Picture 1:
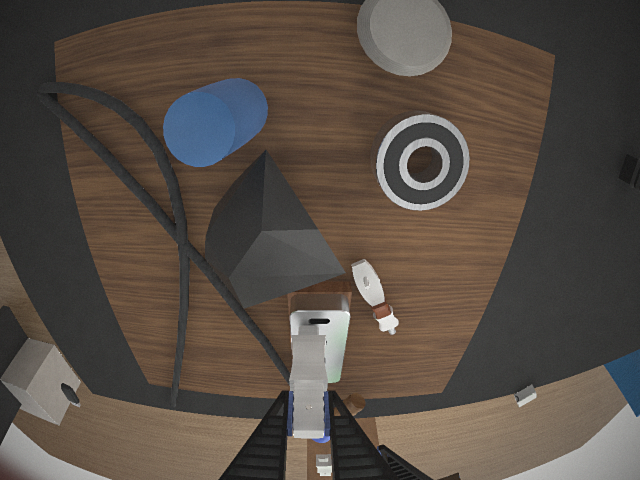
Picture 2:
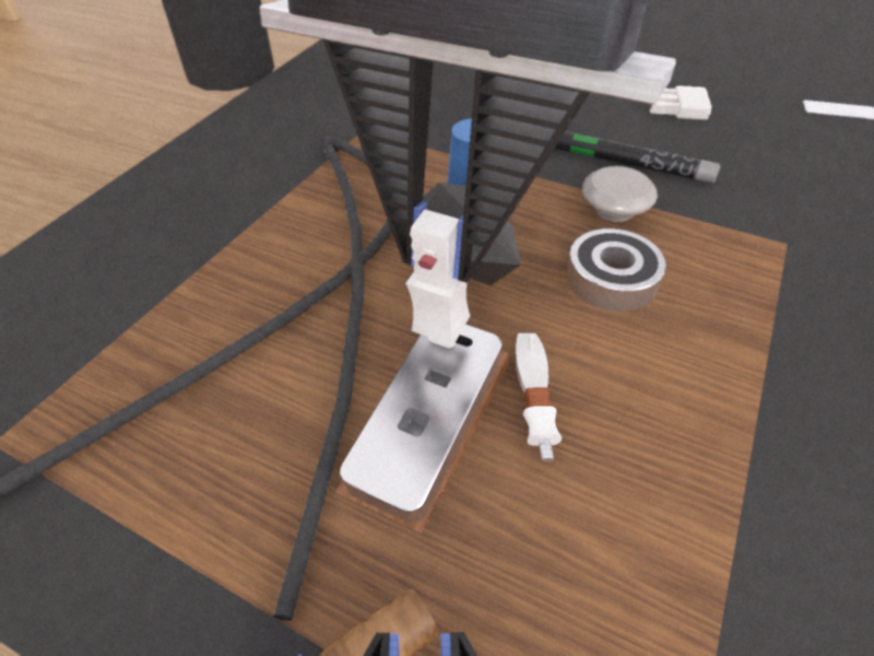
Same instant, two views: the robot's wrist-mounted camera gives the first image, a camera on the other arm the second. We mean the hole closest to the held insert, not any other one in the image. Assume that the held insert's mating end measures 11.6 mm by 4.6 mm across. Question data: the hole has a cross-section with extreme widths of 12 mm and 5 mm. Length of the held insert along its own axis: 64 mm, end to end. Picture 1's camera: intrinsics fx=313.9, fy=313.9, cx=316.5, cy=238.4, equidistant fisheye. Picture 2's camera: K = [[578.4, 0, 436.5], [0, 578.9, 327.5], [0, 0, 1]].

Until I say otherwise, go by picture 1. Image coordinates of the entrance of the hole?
[319, 321]
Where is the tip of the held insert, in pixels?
[308, 327]
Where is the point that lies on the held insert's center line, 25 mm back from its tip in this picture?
[308, 364]
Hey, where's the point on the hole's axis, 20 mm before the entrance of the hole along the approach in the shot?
[320, 350]
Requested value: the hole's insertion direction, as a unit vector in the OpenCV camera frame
[-0.02, -0.58, 0.81]
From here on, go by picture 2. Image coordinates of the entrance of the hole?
[459, 339]
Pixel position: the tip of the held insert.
[442, 341]
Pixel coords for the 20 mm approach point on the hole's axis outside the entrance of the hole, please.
[458, 309]
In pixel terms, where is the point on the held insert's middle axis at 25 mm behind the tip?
[439, 301]
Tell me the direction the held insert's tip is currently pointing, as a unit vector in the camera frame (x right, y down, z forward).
[0.04, 0.63, 0.78]
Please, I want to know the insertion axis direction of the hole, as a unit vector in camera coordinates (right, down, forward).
[0.06, 0.60, 0.80]
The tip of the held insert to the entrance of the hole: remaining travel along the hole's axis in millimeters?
1.2 mm
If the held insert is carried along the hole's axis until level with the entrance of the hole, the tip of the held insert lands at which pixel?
[442, 342]
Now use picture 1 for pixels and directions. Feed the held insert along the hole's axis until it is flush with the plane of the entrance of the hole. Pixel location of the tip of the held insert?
[308, 326]
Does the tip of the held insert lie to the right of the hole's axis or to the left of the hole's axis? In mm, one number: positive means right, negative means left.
-6.0
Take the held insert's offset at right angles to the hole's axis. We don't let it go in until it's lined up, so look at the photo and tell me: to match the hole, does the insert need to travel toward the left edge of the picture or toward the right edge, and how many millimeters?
Toward the right edge, 6.0 mm
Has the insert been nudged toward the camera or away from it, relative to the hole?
Away from it
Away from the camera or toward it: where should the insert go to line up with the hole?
Toward it
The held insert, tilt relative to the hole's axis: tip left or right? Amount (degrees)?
0°
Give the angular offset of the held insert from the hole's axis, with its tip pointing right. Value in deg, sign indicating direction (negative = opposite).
0
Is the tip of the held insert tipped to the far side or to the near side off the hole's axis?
far side
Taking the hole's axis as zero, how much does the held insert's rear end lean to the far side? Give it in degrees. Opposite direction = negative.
-2
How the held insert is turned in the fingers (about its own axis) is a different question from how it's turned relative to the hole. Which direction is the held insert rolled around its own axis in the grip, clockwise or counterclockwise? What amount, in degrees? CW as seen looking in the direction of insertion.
0°
